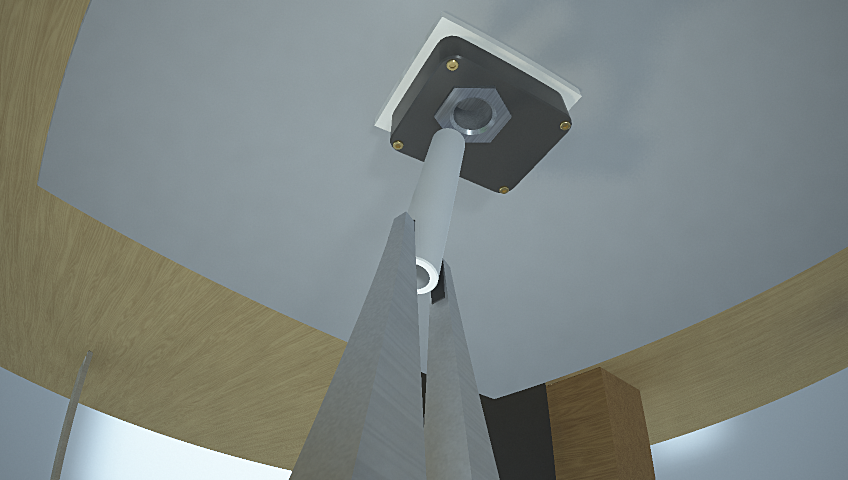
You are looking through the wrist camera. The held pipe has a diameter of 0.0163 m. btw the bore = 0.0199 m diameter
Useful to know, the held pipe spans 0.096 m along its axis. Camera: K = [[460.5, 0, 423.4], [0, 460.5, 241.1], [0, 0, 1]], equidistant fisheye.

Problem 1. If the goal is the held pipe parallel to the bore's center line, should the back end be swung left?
No
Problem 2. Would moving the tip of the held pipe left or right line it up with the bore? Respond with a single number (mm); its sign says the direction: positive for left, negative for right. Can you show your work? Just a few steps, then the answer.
Tip at (448, 143), bore at (473, 116)
Gap along the axis ≈ 14.1 mm
Pushed straight in, it lands at (447, 126)
Its miss has a component of 26.7 px left
Scale that way ≈ 1.98 px/mm
Offset = 26.7 / 1.98 = 13.5 mm
=> -13.5
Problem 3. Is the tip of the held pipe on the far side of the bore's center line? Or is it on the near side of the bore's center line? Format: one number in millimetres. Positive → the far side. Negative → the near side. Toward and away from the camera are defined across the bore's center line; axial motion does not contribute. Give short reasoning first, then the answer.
Tip at (448, 143), bore at (473, 116)
Gap along the axis ≈ 14.1 mm
Pushed straight in, it lands at (447, 126)
Its miss has a component of 7.2 px to the far side
Scale that way ≈ 1.58 px/mm
Offset = 7.2 / 1.58 = 4.6 mm
=> 4.6
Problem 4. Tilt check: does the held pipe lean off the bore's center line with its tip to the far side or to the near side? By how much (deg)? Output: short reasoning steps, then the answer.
Tip at (448, 143)
50 mm back along its center line: (433, 198)
If it were straight, that would be at (453, 220)
The difference has a component of 20.7 px to the near side
At about 1.69 px/mm, that's 20.7 / 1.69 = 12.2 mm
Its back end leans asin(12.2 / 50) = 14° that way, so its tip points to the far side
=> Far side, 14°
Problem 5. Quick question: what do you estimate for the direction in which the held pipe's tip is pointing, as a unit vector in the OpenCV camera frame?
[0.16, -0.61, 0.78]
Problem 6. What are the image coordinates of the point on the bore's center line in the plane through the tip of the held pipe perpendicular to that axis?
(475, 133)
